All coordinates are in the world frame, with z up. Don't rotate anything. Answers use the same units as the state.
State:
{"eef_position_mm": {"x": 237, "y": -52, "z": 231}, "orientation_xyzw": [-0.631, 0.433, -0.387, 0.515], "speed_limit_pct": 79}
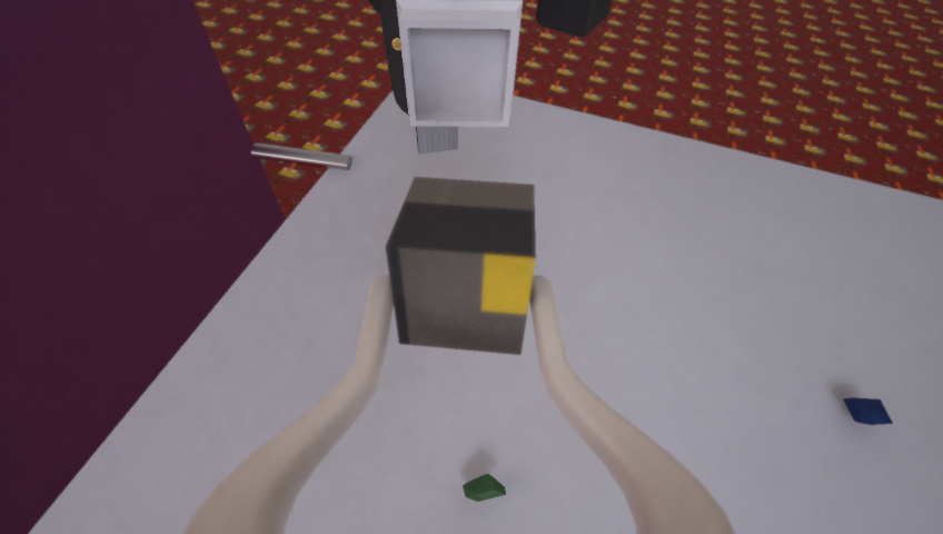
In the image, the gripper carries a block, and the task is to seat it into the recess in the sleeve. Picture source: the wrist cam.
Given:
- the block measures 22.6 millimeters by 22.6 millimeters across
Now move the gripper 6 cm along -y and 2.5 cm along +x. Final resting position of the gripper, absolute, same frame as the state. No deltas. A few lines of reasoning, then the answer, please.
Now at {"x": 237, "y": -52, "z": 231}
Move by {"x": 25, "y": -60, "z": 0}
x: 237 + 25 = 262
y: -52 - 60 = -112
z: 231 + 0 = 231
Final answer: {"x": 262, "y": -112, "z": 231}

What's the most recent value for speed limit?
79%
